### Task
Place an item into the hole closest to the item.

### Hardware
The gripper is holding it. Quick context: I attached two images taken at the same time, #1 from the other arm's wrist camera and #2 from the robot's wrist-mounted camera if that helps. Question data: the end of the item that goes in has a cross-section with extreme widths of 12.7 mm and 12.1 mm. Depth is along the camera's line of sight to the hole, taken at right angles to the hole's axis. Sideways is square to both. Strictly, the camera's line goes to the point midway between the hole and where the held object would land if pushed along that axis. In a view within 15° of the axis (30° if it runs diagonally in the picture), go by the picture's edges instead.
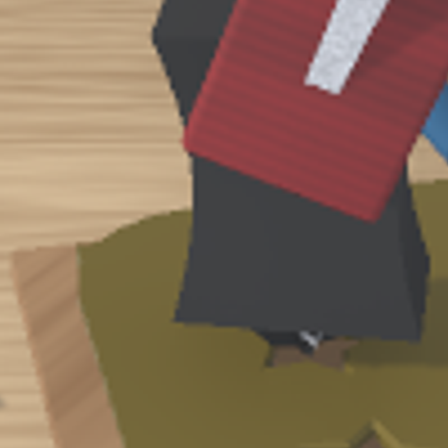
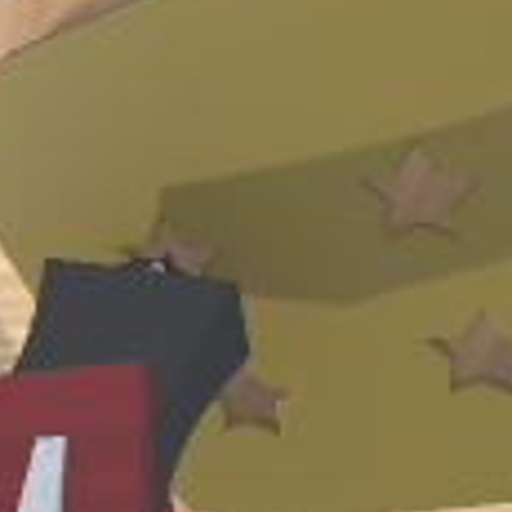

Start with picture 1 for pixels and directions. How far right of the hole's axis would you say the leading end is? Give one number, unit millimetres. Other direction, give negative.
-1

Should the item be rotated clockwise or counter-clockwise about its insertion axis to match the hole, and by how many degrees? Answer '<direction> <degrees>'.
counter-clockwise 22

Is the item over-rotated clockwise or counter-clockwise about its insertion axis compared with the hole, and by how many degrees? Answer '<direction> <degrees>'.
clockwise 22

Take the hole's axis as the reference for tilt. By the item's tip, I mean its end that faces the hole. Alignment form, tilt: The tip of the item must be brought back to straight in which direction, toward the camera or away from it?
The tip must be brought back 9° toward the camera.

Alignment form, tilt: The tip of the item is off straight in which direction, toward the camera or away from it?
The tip is off straight by 9° away from the camera.
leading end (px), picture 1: (303, 335)
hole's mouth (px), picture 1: (309, 338)
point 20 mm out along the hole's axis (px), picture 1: (313, 182)
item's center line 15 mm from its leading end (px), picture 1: (301, 231)
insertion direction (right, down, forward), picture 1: [0.06, 0.88, 0.48]
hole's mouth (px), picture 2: (170, 266)
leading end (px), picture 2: (164, 271)
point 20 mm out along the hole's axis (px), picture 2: (114, 359)
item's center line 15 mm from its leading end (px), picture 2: (125, 353)
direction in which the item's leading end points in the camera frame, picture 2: [0.37, -0.80, 0.48]
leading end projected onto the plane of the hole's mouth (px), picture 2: (166, 268)
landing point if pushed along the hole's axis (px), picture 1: (303, 340)
